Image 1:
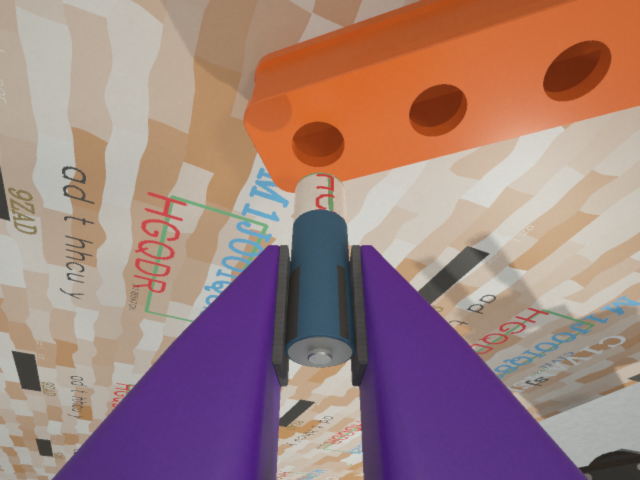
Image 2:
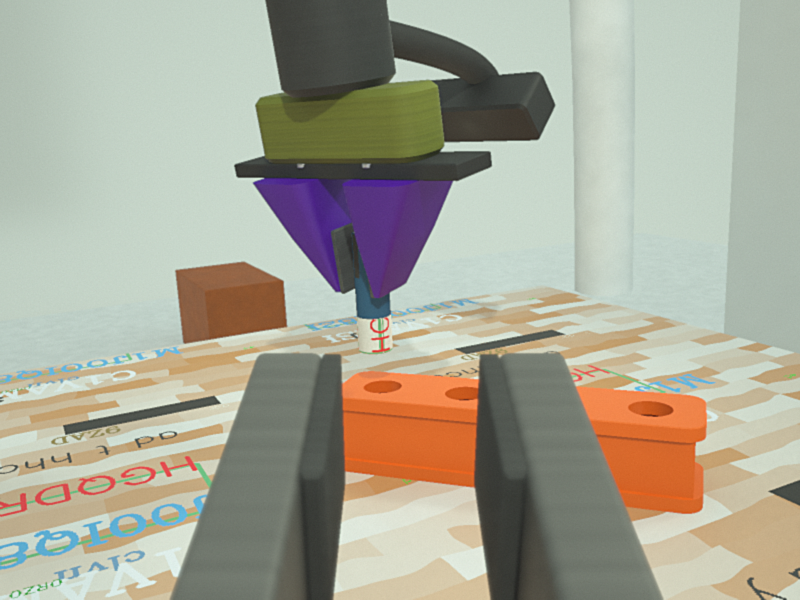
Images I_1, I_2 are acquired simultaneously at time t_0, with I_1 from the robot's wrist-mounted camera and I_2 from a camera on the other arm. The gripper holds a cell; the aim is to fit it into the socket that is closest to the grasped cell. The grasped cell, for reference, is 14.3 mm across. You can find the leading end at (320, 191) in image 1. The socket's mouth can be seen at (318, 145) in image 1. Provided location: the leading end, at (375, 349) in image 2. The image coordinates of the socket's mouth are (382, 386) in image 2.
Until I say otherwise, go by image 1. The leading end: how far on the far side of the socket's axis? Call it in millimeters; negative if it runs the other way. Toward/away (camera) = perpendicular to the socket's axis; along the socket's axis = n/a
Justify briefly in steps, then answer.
Image 1: leading end at (320, 191), socket at (318, 145)
Image 2: leading end at (375, 349), socket at (382, 386)
Let g be the gap along the axis, d the offset away from image 1's camera, and s the offset to the right in image 1
s ≈ 0.6 mm
In image 1 it looks 12.9 mm out along the axis: 0.55 g + 0.83 d = 12.9
In image 2 it looks 15.5 mm out along the axis: 0.94 g - 0.25 d - 0.22 s = 15.5
Solving: g = 17.7 mm, d = 3.8 mm
Final answer: 3.8
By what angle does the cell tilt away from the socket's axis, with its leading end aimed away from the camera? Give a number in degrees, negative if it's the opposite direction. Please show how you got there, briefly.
Leading end at (320, 191)
50 mm back along its center line: (320, 353)
If it were straight, that would be at (320, 352)
The difference has a component of 0.4 px farther from the camera
At about 2.33 px/mm, that's 0.4 / 2.33 = 0.2 mm
Its tail end leans asin(0.2 / 50) = 0° that way
Final answer: 0
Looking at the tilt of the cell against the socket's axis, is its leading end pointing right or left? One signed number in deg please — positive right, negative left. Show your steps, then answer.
Leading end at (320, 191)
50 mm back along its center line: (320, 353)
If it were straight, that would be at (320, 352)
The difference has a component of 0.0 px right
At about 4.98 px/mm, that's 0.0 / 4.98 = 0.0 mm
Its tail end leans asin(0.0 / 50) = 0° that way
Final answer: 0
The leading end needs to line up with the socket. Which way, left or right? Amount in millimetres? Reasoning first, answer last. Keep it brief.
Leading end at (320, 191), socket at (318, 145)
Gap along the axis ≈ 17.5 mm
Pushed straight in, it lands at (320, 155)
Its miss has a component of 1.8 px right
Scale that way ≈ 3.17 px/mm
Offset = 1.8 / 3.17 = 0.6 mm
Final answer: 0.6 mm left
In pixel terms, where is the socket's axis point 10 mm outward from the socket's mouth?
(318, 164)
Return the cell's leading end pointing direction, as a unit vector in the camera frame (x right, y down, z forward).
[0.00, -0.73, 0.68]
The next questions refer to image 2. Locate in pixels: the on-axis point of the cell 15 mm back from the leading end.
(373, 315)
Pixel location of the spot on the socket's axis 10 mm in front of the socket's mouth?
(381, 364)
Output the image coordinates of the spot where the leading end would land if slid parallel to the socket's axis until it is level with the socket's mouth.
(377, 389)
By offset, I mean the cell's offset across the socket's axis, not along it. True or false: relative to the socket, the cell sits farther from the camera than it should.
False
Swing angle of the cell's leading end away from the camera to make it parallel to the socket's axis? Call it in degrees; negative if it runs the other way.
0
